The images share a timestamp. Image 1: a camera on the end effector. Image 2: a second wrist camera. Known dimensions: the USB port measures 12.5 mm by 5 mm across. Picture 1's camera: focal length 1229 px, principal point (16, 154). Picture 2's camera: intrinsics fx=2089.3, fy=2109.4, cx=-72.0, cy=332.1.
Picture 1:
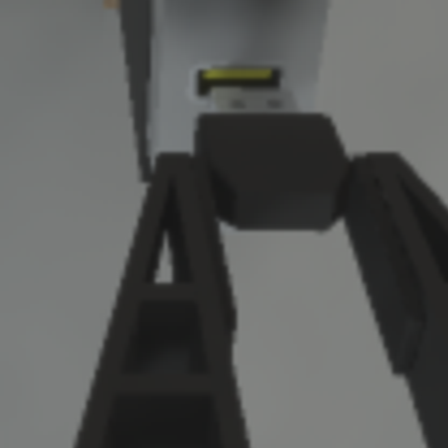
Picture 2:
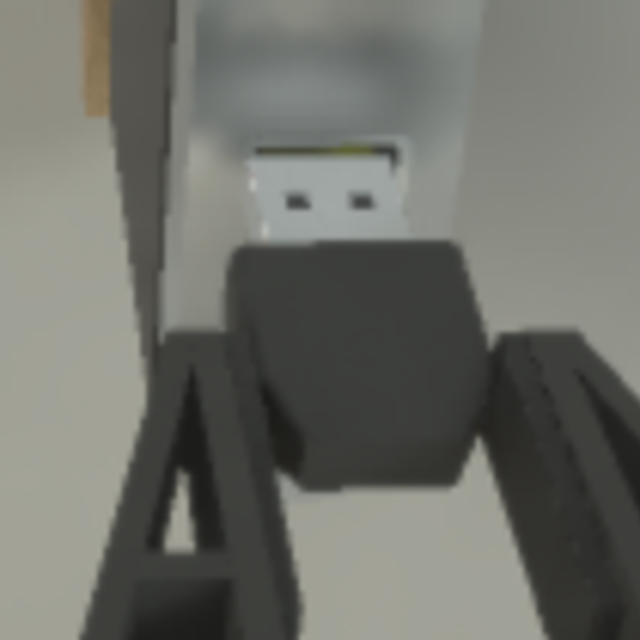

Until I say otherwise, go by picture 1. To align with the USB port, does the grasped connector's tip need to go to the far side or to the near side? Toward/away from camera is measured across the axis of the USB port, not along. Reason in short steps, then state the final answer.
Picture 1: tip at (249, 101), USB port at (238, 82)
Picture 2: tip at (314, 174), USB port at (323, 171)
Let g be the gap along the axis, d the offset away from picture 1's camera, and s the offset to the right in picture 1
s ≈ 0.8 mm
In picture 1 it looks 3.1 mm out along the axis: 0.58 g + 0.82 d = 3.1
In picture 2 it looks 0.1 mm out along the axis: 0.56 g - 0.83 d - 0.02 s = 0.1
Solving: g = 2.8 mm, d = 1.8 mm
Final answer: Near side
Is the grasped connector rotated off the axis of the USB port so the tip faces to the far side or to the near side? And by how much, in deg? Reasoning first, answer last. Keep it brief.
Tip at (249, 101)
30 mm back along its center line: (281, 204)
If it were straight, that would be at (284, 237)
The difference has a component of 29.8 px to the near side
At about 5.99 px/mm, that's 29.8 / 5.99 = 5.0 mm
Its rear end leans asin(5.0 / 30) = 10° that way, so its tip points to the far side
Final answer: 10° to the far side
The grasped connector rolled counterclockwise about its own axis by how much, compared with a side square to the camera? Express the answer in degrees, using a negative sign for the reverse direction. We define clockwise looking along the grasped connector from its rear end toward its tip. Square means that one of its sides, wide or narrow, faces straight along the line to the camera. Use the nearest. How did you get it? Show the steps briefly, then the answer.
Across its tip, its midline runs from (208, 100) to (290, 102)
Square to the camera, that would run from (209, 114) to (289, 88)
So it's rolled about 21° clockwise
Final answer: -21
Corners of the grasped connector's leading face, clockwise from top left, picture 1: (209, 86), (292, 88), (288, 116), (207, 114)
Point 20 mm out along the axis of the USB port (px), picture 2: (362, 310)
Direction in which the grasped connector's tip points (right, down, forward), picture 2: [-0.03, -0.72, 0.69]
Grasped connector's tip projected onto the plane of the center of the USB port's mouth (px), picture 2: (309, 156)
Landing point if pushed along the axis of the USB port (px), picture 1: (246, 90)
